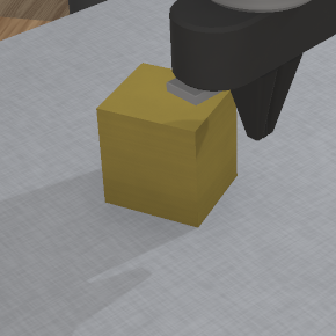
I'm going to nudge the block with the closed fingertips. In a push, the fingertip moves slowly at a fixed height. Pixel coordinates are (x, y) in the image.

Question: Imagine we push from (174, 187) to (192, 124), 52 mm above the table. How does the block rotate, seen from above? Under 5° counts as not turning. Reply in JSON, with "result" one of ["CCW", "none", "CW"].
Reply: {"result": "CCW"}
